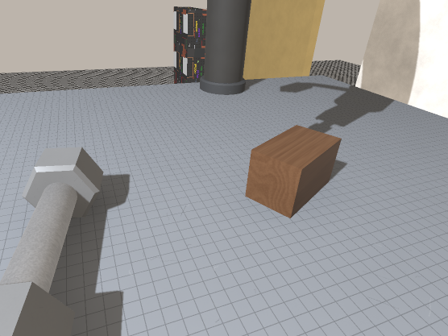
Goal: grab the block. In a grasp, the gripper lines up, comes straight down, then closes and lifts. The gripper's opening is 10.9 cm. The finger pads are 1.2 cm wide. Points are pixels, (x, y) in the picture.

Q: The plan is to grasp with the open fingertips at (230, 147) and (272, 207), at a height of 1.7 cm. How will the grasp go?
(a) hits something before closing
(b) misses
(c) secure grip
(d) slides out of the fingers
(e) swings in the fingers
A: d
